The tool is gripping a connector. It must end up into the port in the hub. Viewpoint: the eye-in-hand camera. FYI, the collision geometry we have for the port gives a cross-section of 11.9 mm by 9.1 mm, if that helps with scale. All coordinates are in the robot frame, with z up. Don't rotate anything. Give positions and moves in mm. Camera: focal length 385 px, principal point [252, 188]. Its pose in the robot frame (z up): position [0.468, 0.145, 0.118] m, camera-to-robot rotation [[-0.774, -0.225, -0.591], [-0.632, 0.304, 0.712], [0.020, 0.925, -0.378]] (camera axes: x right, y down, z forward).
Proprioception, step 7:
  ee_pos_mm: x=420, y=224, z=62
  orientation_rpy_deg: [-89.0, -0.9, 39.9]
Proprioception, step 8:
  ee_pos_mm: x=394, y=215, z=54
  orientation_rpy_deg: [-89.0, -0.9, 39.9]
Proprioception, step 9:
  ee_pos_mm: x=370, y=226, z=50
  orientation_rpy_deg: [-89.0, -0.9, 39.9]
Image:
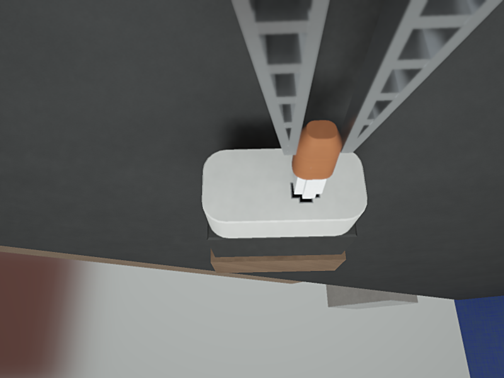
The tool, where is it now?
x=370, y=226, z=50

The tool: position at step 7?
x=420, y=224, z=62

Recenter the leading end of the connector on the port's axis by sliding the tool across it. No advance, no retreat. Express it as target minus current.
x=0, y=0, z=-1
